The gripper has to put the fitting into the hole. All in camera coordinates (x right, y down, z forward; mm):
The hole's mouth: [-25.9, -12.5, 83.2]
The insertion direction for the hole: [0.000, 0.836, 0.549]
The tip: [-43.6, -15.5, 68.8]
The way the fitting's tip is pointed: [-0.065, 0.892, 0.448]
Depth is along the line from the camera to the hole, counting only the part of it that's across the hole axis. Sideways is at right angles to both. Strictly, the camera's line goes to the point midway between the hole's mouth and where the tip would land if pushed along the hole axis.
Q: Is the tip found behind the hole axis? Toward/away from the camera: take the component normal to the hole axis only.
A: no
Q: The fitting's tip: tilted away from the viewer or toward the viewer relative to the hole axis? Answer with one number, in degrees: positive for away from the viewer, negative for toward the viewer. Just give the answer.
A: -4
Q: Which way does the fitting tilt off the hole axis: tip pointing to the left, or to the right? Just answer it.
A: left
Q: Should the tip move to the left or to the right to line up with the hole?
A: right
